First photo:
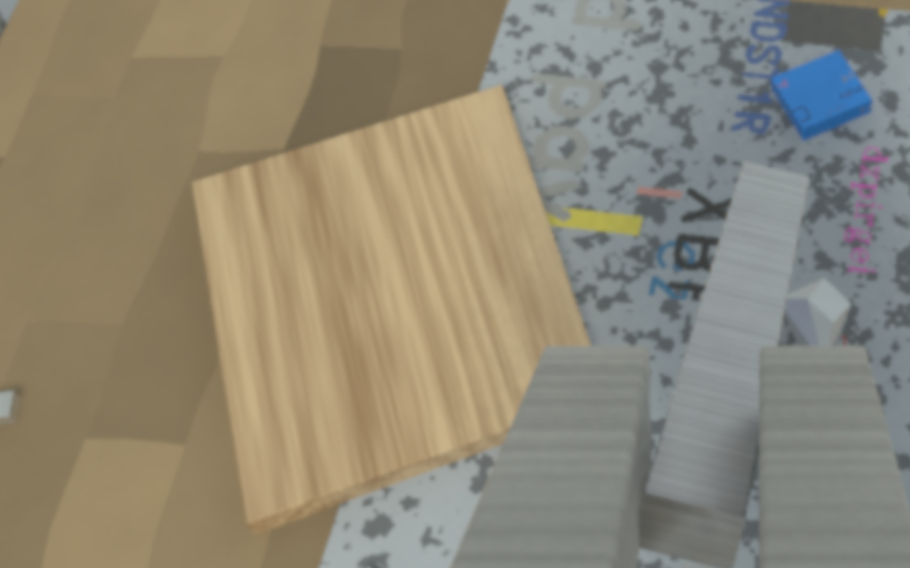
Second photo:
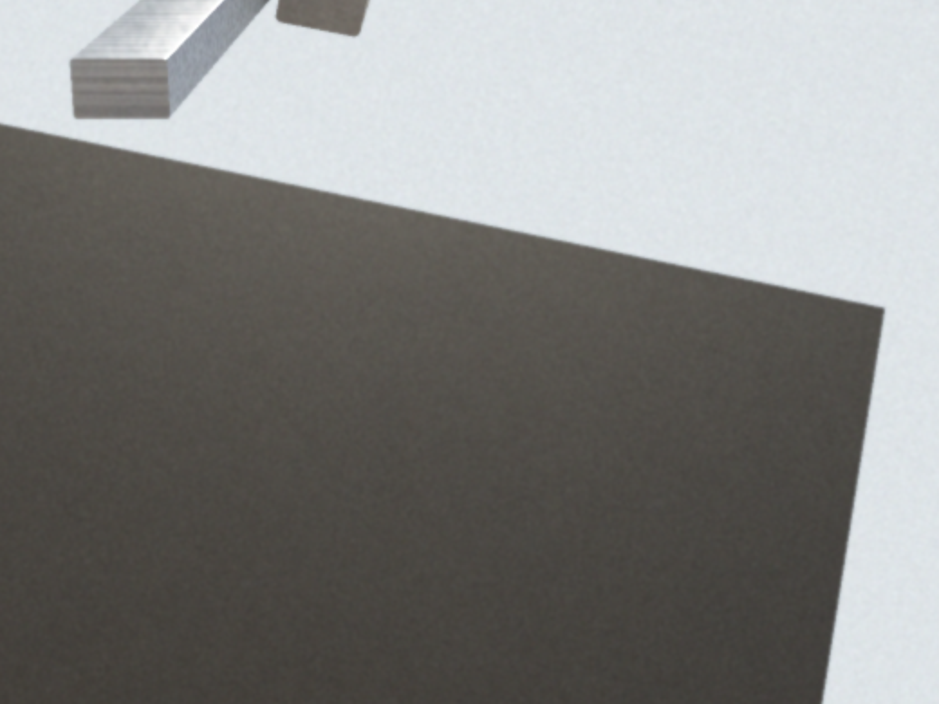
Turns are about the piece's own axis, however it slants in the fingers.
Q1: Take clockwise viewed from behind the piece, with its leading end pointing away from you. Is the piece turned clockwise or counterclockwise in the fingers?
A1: clockwise

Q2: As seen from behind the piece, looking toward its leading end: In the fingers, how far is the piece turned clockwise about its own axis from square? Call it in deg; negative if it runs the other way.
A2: +12

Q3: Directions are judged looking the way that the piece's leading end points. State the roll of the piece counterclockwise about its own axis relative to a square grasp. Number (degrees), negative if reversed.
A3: -12
